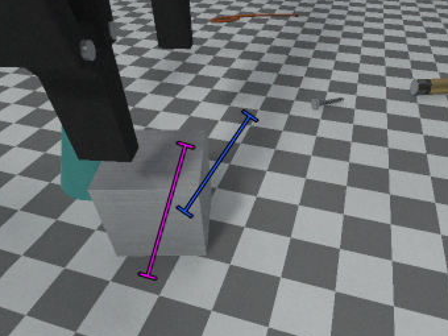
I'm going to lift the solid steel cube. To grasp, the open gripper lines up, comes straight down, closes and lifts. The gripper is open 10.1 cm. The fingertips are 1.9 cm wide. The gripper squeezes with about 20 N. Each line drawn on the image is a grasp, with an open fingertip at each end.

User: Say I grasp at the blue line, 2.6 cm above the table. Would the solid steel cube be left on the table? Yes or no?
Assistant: Yes
